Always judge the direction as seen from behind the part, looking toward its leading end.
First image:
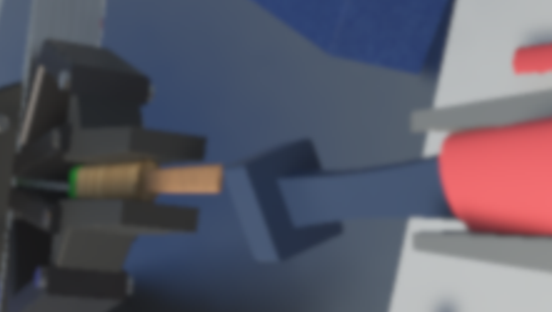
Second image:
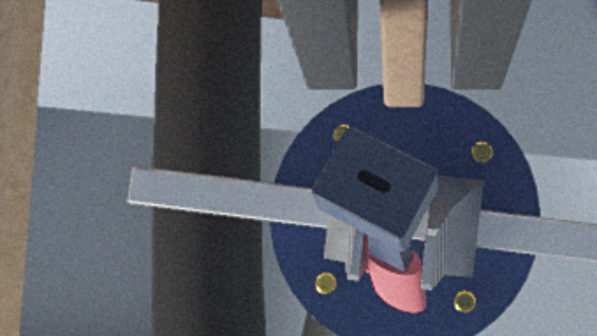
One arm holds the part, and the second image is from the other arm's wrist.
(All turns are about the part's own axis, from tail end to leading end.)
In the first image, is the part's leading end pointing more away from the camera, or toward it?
away
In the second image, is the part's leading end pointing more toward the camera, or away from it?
toward
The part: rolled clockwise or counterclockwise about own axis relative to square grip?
counterclockwise
